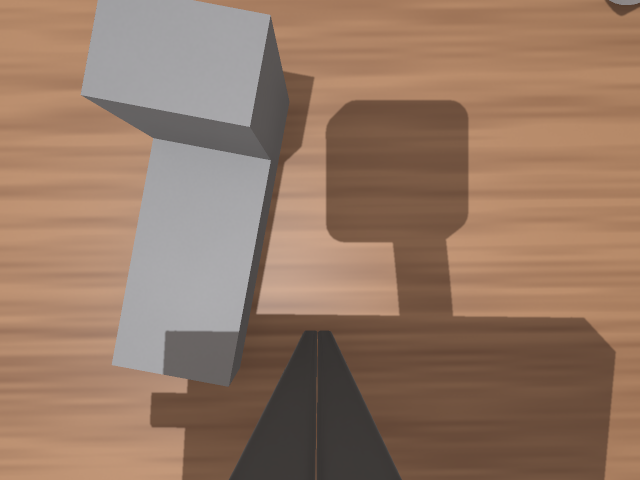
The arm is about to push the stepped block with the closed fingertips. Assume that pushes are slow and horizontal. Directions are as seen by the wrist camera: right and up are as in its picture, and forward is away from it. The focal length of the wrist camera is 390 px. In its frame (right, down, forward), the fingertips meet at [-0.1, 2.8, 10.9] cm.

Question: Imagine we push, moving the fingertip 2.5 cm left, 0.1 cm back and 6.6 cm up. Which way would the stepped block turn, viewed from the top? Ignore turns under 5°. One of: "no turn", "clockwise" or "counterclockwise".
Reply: counterclockwise

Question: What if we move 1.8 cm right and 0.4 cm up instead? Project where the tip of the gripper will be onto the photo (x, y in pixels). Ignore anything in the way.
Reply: [382, 327]
